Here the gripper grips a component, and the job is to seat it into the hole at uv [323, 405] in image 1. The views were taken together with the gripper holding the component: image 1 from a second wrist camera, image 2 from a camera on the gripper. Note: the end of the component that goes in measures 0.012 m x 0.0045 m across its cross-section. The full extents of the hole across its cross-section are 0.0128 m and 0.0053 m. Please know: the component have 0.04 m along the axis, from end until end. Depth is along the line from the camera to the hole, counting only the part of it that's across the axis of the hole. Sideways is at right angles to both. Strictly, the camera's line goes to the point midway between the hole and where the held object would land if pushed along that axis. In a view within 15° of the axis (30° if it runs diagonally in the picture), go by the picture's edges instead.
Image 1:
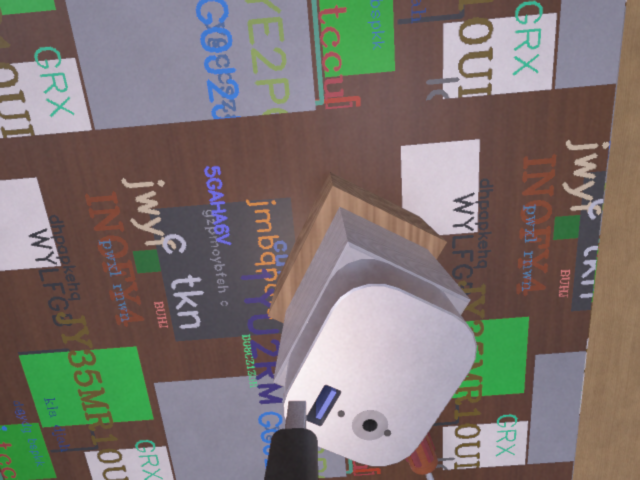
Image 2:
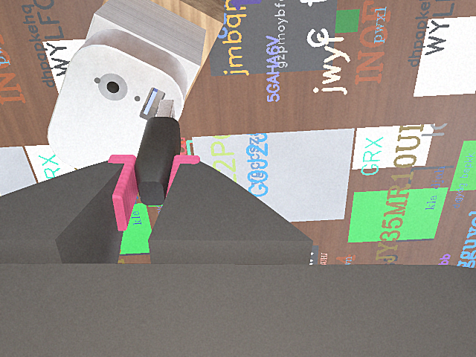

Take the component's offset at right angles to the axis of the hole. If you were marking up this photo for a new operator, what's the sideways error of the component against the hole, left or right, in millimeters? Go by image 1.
Left, 6 mm

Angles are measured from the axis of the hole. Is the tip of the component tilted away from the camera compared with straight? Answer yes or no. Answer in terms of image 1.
yes

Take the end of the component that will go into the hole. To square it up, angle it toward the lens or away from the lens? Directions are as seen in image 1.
Toward the lens

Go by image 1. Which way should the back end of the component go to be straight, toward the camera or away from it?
Away from the camera, by 6°.

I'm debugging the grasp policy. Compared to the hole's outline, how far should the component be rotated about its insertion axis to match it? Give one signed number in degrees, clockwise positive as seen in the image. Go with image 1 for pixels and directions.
27°
